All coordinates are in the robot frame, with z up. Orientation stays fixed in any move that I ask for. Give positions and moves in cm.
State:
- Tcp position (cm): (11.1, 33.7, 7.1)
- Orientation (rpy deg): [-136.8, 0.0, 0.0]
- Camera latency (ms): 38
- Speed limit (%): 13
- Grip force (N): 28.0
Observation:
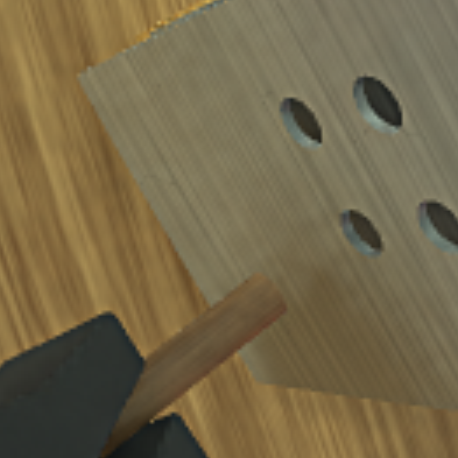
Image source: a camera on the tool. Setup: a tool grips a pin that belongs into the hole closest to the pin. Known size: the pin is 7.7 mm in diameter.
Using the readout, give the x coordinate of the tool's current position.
11.1 cm
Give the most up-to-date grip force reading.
28.0 N
